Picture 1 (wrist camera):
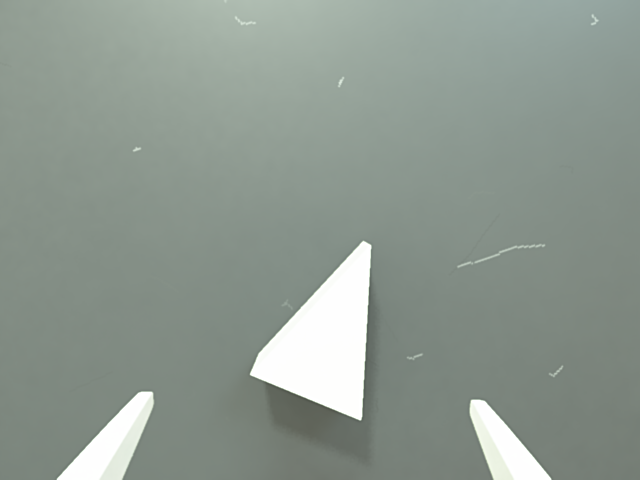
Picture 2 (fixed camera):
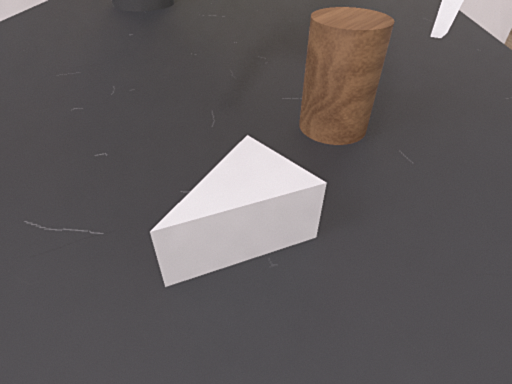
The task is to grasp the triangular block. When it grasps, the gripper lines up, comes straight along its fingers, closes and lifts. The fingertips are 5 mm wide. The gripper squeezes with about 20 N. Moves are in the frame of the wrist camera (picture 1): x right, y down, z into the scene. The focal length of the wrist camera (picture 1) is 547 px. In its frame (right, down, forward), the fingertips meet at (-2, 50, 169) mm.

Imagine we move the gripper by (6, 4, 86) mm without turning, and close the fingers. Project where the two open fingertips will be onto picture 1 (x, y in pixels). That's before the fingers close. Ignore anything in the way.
(222, 353) and (432, 358)

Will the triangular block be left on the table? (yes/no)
no

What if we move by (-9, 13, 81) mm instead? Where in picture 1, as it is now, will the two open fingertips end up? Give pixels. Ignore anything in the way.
(187, 375) and (402, 380)
